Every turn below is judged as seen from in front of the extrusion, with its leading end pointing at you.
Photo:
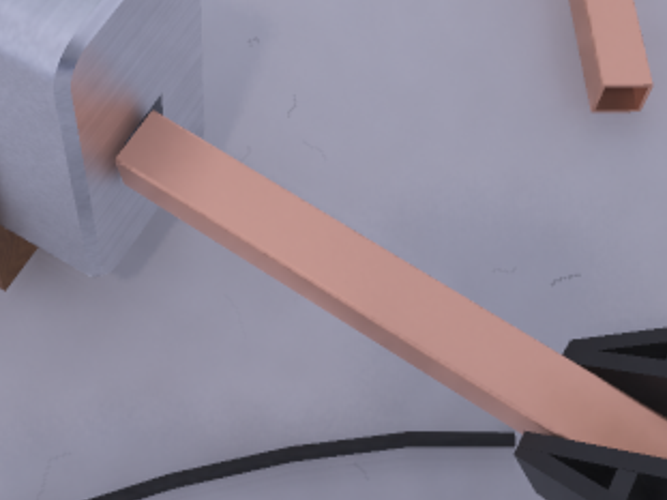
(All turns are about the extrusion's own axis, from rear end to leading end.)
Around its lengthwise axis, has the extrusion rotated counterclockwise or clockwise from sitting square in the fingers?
clockwise
